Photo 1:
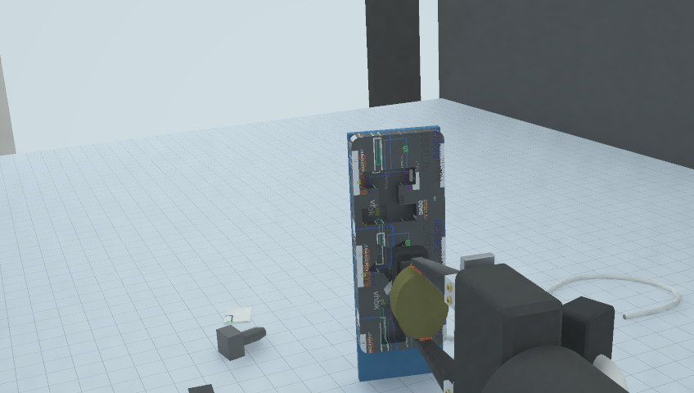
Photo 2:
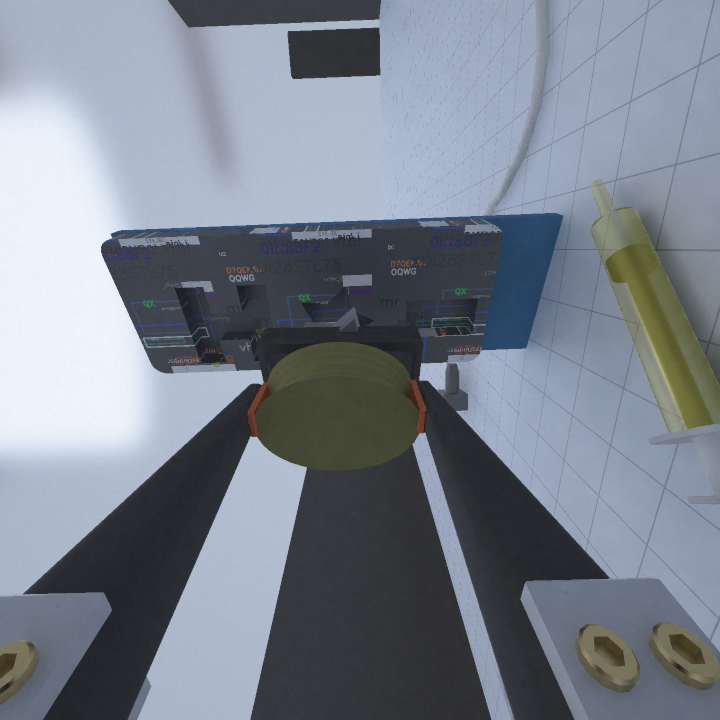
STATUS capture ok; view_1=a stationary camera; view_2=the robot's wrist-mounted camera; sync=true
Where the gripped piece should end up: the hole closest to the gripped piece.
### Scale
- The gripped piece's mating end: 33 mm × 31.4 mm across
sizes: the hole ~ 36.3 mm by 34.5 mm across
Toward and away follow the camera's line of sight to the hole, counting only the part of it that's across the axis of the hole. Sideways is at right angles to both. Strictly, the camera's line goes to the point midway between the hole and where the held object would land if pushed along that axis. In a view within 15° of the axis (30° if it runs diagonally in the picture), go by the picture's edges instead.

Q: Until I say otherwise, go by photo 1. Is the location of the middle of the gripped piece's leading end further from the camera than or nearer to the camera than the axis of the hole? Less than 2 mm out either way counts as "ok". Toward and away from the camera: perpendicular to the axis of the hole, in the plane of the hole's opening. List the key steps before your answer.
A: Photo 1: leading end at (405, 279), hole at (390, 261)
Photo 2: leading end at (342, 342), hole at (335, 322)
Let g be the gap along the axis, d the offset away from photo 1's camera, and s the offset to the right in photo 1
s ≈ 2.1 mm
In photo 1 it looks 16.8 mm out along the axis: 0.41 g + 0.91 d = 16.8
In photo 2 it looks 7.9 mm out along the axis: 0.45 g - 0.53 d - 0.72 s = 7.9
Solving: g = 27.9 mm, d = 5.9 mm
Answer: Further

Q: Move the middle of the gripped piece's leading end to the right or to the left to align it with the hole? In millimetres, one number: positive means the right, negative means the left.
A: -2.1

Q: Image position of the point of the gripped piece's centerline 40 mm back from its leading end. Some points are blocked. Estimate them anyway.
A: (419, 301)

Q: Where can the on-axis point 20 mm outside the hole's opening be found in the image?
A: (396, 271)

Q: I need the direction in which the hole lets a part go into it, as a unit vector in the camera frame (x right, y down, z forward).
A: [-0.16, -0.28, 0.95]

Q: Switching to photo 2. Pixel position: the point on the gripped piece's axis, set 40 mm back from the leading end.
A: (338, 408)

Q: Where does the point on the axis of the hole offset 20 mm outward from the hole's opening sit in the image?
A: (333, 343)

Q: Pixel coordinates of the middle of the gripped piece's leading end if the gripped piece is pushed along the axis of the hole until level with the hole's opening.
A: (343, 313)

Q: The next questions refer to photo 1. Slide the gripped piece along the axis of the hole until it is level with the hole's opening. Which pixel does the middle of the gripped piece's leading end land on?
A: (397, 266)

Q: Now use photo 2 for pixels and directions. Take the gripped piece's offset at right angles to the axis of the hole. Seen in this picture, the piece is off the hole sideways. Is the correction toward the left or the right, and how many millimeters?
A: Toward the left, 3.6 mm

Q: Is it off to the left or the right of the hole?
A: right
